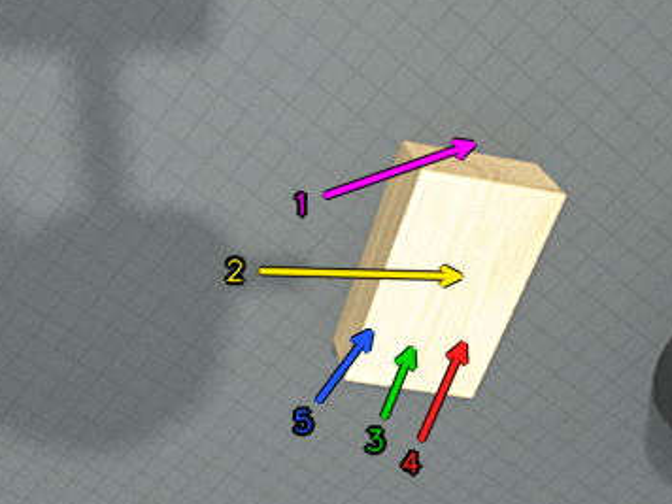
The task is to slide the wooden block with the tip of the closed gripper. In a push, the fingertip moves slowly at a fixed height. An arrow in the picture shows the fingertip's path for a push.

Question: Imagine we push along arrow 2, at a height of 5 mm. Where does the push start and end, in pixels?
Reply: From [261, 271] to [458, 276]

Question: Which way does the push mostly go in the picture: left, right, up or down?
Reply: right

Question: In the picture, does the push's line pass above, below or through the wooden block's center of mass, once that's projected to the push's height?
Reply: Below it

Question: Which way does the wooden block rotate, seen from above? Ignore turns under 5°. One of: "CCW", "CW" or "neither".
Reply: CCW
